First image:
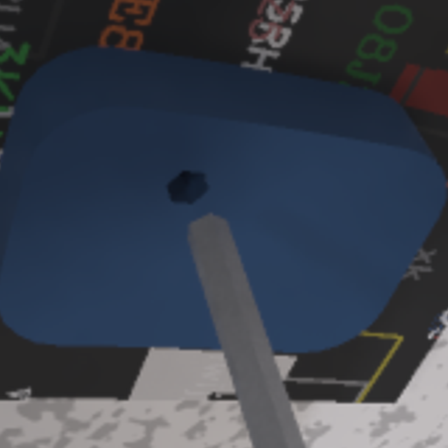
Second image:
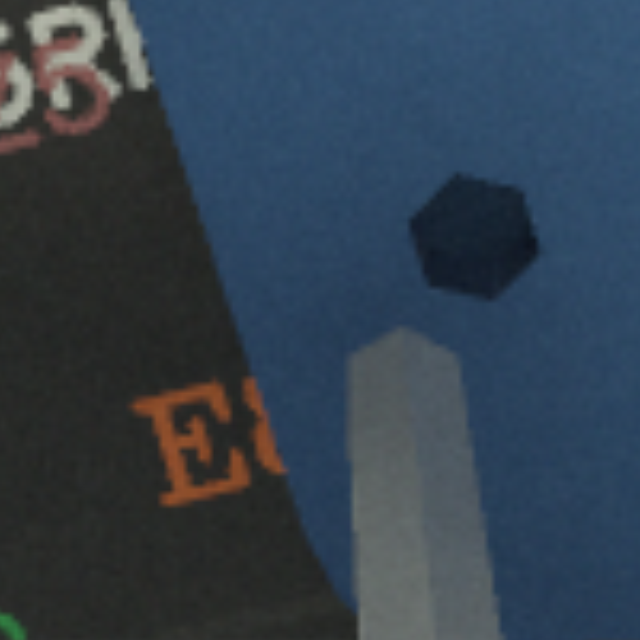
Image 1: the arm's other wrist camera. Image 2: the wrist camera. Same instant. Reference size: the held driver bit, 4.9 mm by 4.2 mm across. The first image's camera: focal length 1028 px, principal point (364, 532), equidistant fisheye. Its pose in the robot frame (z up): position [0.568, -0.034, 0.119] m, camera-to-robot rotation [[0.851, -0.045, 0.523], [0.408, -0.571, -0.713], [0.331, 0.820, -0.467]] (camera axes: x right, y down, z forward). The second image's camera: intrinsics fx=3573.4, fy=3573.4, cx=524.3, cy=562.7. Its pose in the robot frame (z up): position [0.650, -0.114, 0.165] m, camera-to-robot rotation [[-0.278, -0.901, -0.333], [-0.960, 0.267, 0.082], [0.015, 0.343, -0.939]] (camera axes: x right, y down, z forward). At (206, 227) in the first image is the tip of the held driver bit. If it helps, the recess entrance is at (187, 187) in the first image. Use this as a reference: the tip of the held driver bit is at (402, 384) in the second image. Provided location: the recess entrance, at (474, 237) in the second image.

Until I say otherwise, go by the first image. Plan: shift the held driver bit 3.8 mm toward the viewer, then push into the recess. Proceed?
No. That move goes the wrong way. Tilt the held driver bit's tail end 2° toward the viewer, pivoting on its tip. Turn it 16° anticlockwise, as seen from its tail end. Move the held driver bit 3.8 mm away from the viewer. Then slide it straight in.
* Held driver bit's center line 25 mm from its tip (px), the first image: (263, 401)
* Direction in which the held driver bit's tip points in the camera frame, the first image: [-0.31, -0.85, 0.43]
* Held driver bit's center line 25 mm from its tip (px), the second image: (424, 608)
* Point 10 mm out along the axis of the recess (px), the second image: (474, 304)
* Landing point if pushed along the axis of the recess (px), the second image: (407, 298)
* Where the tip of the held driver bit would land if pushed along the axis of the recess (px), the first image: (183, 164)
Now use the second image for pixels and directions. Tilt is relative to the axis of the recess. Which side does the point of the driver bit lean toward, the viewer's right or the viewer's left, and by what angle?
The viewer's left, 3°
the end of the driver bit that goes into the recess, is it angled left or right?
left
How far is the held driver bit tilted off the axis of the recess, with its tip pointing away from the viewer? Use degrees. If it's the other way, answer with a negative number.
1
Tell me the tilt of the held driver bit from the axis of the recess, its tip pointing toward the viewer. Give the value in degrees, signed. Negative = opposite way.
-1
